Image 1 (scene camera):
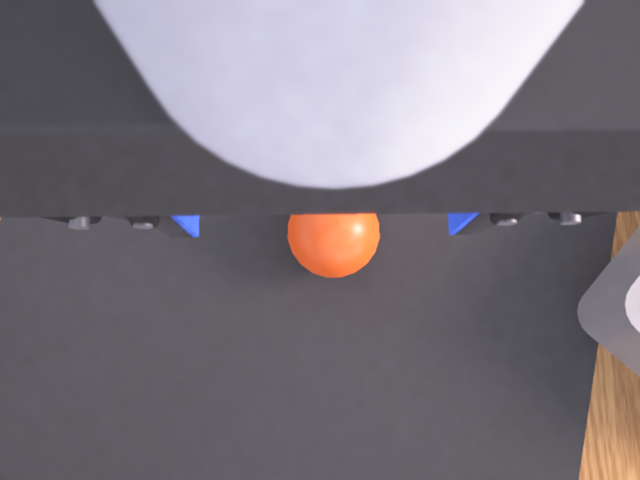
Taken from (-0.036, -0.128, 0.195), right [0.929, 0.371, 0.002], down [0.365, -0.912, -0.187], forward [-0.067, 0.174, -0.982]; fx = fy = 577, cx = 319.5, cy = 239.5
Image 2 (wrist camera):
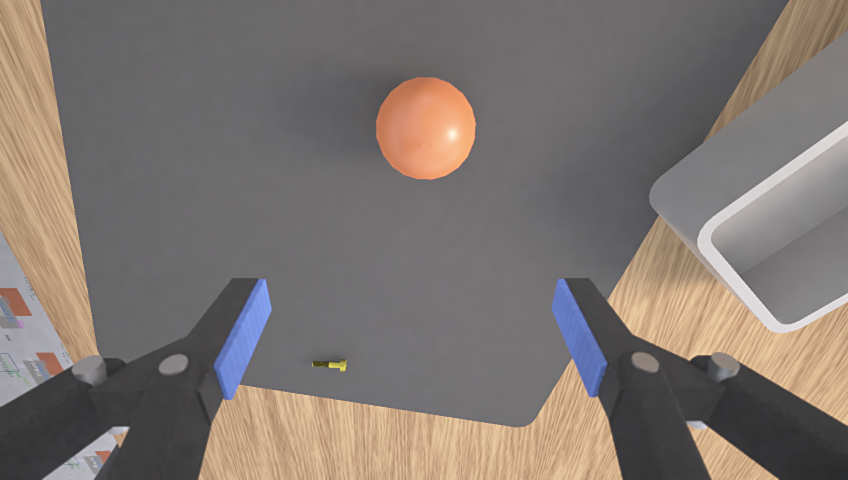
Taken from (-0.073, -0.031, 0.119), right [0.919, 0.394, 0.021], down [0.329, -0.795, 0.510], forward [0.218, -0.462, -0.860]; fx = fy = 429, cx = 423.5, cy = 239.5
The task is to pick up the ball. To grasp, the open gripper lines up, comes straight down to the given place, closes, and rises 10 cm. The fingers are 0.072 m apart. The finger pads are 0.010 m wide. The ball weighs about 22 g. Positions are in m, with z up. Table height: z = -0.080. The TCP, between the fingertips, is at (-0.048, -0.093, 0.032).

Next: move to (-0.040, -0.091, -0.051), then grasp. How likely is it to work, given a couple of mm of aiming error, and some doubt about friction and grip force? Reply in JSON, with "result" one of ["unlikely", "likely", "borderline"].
{"result": "unlikely"}
